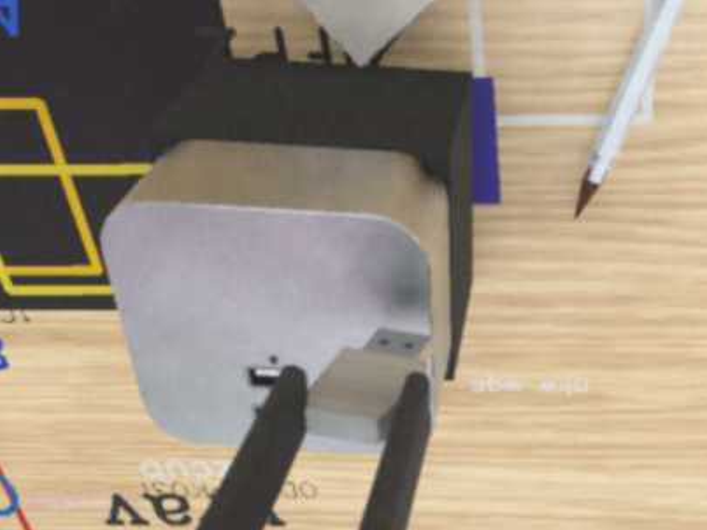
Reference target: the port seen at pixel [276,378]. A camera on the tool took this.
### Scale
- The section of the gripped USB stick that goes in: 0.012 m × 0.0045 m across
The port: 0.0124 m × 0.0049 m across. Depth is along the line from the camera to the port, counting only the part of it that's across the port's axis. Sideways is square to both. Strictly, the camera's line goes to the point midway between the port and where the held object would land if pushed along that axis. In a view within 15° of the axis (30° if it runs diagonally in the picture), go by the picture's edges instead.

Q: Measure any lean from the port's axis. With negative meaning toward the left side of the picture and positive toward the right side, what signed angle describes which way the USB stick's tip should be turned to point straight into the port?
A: -12°
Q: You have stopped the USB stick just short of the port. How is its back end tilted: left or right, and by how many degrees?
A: Left, 12°
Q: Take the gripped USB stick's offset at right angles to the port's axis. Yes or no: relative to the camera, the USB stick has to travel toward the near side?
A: No
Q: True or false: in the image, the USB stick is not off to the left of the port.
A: True
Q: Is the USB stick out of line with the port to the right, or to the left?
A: right
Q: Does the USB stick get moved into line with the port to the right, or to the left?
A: left
